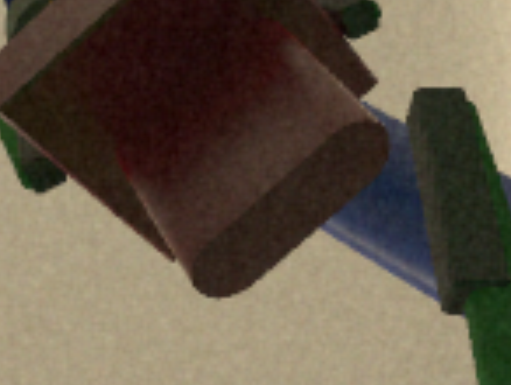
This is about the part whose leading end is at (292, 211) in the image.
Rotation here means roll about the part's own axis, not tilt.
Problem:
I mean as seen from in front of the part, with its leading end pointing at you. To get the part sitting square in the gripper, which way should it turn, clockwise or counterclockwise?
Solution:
clockwise
